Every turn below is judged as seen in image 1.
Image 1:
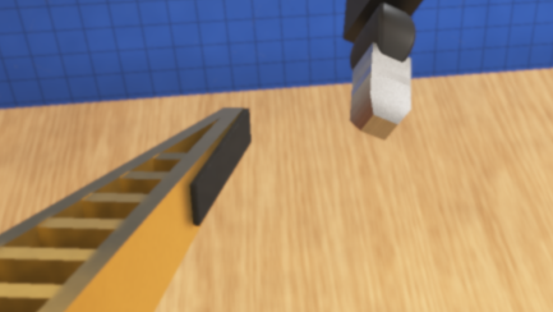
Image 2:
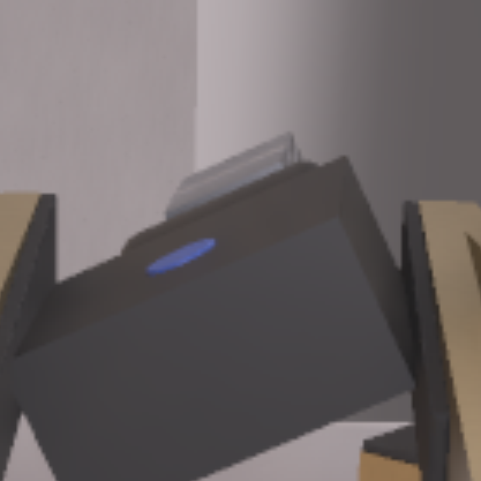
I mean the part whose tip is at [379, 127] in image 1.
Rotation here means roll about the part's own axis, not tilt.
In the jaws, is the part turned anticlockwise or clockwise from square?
Clockwise
